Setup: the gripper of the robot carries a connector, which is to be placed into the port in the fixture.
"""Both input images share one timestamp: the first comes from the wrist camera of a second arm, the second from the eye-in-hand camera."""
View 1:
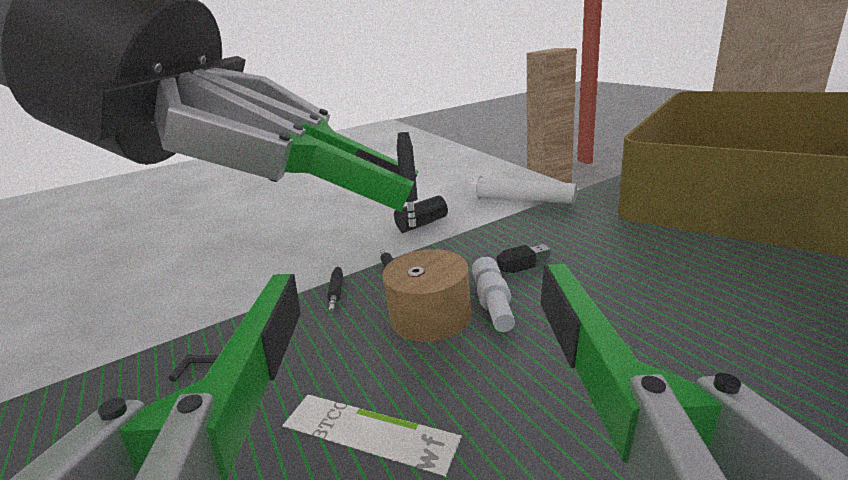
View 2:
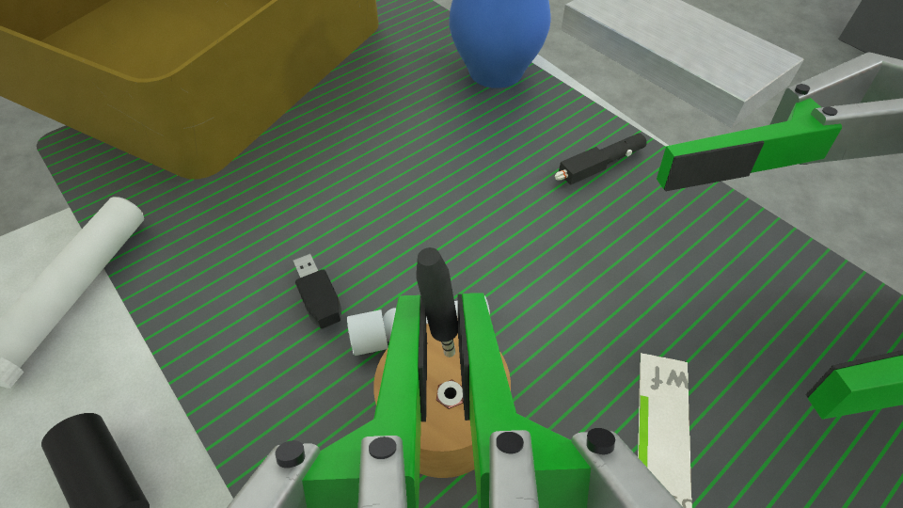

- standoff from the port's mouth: 26.5 mm
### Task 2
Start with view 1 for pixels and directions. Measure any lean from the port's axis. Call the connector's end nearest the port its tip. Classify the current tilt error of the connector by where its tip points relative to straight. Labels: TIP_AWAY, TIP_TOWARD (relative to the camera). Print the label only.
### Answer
TIP_TOWARD
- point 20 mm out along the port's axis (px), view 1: (411, 237)
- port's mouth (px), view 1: (415, 270)
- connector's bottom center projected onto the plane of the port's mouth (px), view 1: (418, 270)
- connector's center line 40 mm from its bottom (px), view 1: (404, 147)
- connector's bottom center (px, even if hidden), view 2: (449, 352)
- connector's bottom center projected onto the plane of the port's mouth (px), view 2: (450, 389)
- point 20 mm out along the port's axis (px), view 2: (450, 366)
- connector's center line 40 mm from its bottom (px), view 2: (432, 274)
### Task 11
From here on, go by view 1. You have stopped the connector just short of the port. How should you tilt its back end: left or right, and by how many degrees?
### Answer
Left, 1.7°
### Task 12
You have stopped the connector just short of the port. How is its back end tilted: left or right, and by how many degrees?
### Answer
Right, 1.7°
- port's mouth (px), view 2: (450, 393)
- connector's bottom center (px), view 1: (412, 226)
